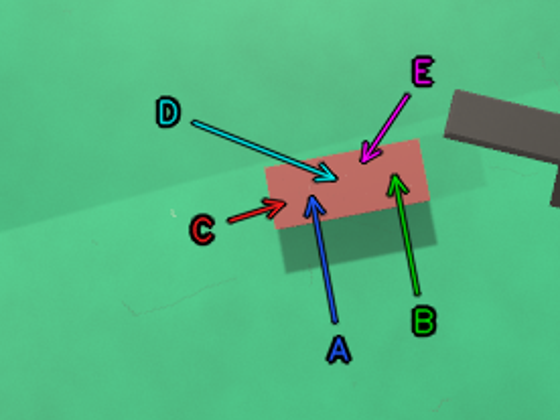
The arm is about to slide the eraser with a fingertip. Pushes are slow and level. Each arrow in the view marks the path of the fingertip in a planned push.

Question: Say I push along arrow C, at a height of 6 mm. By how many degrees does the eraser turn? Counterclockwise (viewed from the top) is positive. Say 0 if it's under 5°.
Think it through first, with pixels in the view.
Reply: The push goes from [229, 220] to [282, 203].
In the view, it goes mostly right.
The center of mass is at [347, 184].
The push's line passes through the center of mass.
Pushing right, through the center of mass, slides it with almost no turn.
Answer: 0
